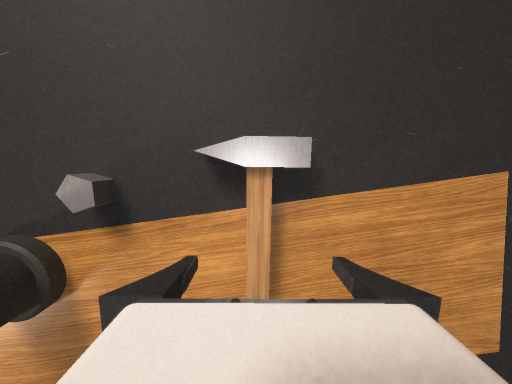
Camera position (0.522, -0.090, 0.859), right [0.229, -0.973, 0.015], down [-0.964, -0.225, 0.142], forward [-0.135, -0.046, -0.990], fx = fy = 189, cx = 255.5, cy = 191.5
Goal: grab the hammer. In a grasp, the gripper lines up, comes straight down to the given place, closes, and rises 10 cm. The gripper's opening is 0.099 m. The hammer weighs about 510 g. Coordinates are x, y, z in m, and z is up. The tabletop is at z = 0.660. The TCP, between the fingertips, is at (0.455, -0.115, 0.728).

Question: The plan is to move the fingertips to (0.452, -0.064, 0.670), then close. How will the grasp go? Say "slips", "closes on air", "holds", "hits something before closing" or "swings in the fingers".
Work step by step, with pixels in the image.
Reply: Open fingertips: (165, 225) and (261, 226)
Their height above the table: 0.010 m
Way in: a finger hits the hammer at (262, 234).
Answer: hits something before closing

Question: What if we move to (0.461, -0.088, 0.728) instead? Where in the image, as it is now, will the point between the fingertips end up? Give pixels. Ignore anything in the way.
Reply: (231, 246)

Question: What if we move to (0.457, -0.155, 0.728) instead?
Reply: (318, 270)

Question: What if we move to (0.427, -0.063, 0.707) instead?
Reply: (197, 267)

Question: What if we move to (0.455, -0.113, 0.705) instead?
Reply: (261, 247)
